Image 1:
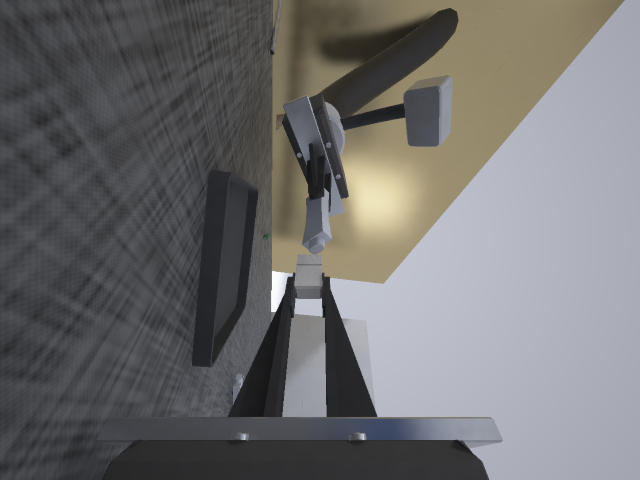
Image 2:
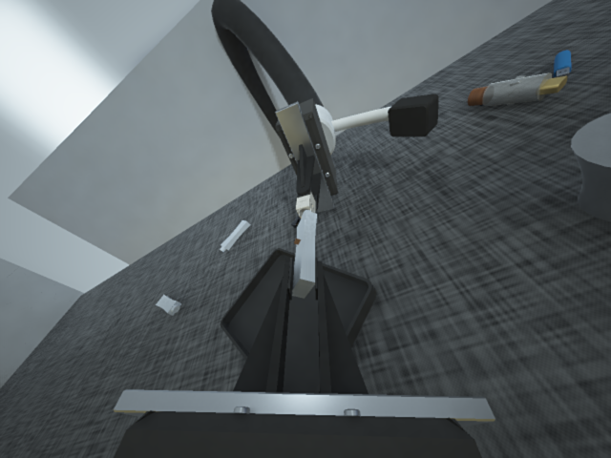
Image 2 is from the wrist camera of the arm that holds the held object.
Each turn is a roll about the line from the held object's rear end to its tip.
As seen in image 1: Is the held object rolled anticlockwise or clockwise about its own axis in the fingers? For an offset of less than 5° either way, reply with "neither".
anticlockwise
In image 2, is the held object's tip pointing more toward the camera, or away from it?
away
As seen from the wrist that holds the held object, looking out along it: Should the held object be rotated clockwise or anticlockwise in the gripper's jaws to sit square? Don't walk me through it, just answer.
anticlockwise
